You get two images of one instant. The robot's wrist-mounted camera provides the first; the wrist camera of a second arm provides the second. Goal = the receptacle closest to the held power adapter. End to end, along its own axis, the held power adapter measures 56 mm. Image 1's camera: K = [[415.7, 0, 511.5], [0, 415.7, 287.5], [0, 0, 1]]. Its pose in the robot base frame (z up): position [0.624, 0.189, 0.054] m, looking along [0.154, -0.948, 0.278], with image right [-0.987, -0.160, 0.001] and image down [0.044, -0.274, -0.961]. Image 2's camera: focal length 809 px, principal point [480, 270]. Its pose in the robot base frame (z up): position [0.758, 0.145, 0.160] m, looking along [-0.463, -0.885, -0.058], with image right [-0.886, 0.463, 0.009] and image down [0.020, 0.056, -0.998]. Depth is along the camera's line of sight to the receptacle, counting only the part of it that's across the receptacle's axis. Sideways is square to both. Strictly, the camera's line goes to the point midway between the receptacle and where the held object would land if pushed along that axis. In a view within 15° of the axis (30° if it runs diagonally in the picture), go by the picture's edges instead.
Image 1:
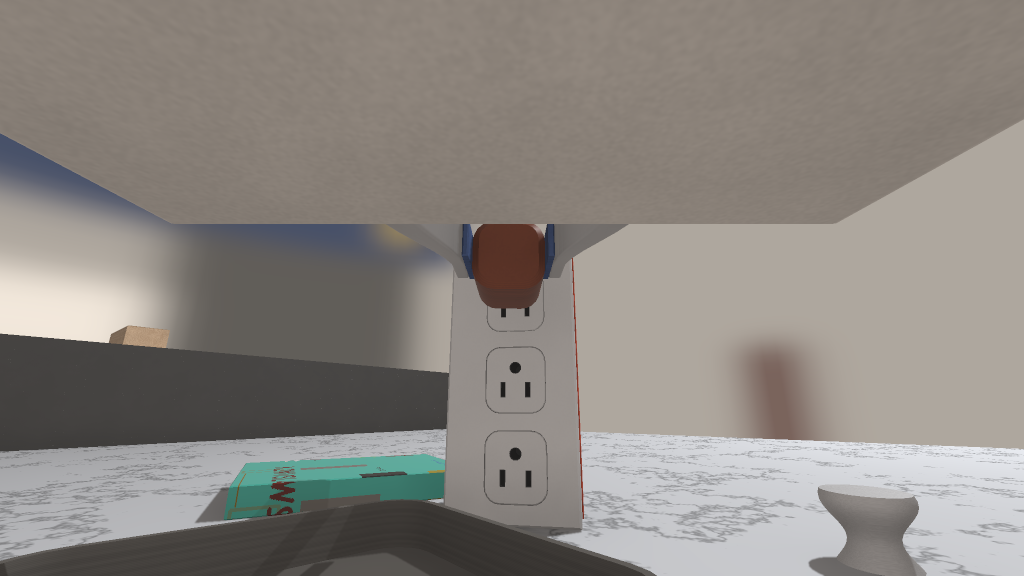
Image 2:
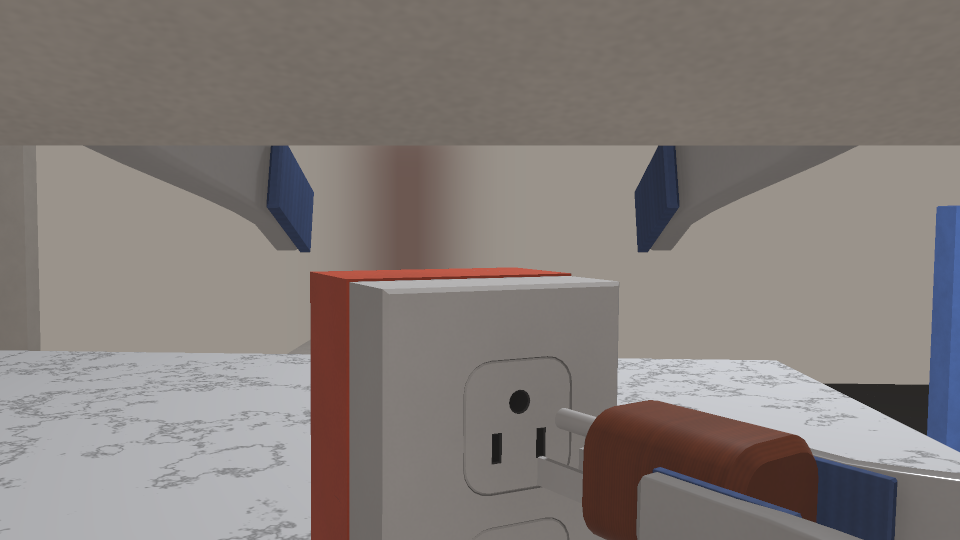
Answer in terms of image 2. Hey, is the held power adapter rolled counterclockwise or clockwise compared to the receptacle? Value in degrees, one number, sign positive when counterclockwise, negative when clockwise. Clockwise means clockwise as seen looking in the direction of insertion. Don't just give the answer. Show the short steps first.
Across its tip, its midline runs from [559, 478] to [561, 407]
Matched to the receptacle, that would run from [559, 478] to [561, 407]
So it's rolled about 0°
Answer: 0

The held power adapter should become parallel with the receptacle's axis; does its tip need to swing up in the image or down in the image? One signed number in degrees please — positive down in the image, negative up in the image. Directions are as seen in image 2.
-4

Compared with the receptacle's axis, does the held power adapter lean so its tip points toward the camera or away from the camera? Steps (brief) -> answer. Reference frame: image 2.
If it were straight, the held power adapter would be seen about 36° from end-on
It's seen about 45° from end-on
Its tail end leans 45 - 36 = 9° away from the camera, so its tip points toward the camera
Answer: Toward
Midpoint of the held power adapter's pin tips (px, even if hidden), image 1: [509, 291]
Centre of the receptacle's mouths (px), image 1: [515, 300]
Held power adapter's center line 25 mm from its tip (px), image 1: [509, 276]
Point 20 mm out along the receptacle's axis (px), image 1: [509, 290]
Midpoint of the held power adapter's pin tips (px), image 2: [560, 443]
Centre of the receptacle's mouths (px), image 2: [519, 425]
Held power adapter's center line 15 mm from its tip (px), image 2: [608, 459]
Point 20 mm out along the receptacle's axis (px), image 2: [564, 445]
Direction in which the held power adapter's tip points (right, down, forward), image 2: [-0.60, -0.06, 0.80]
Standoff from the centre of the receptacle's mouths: 18.5 mm
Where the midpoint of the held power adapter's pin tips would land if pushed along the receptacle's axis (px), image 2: [519, 424]
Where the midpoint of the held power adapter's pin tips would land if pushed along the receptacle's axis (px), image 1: [515, 300]
